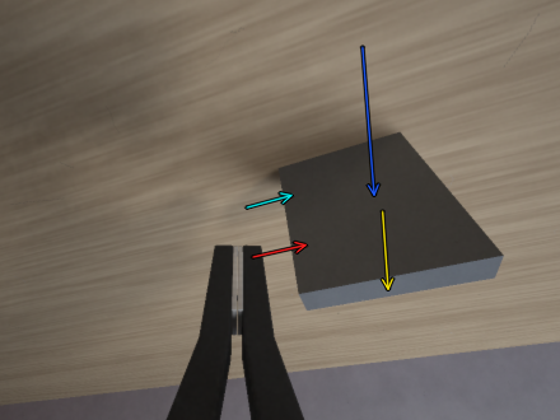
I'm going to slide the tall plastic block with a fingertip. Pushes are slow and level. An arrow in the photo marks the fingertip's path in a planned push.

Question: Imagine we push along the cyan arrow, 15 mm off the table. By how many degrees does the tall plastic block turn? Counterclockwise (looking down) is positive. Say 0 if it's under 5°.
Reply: 0
